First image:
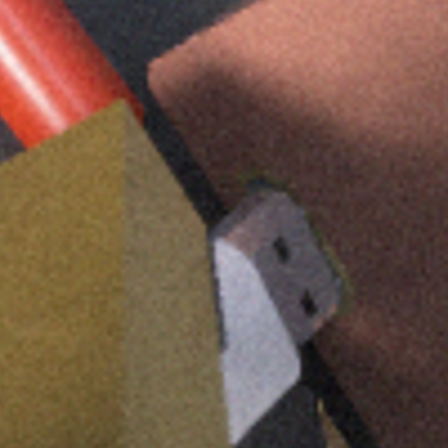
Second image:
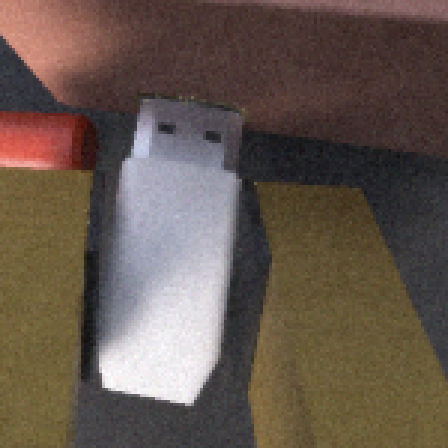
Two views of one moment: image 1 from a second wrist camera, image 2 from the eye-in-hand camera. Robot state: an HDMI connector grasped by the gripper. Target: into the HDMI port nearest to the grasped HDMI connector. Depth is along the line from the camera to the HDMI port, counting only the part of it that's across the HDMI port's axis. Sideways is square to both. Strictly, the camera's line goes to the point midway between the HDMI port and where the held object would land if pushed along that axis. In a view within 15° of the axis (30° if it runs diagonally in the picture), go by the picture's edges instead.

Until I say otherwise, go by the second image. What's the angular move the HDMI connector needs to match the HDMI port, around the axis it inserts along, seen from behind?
15 degrees counterclockwise
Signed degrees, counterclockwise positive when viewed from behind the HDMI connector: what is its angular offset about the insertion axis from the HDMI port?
-15
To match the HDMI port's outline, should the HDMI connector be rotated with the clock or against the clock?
against
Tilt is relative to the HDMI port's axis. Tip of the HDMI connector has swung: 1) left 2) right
1
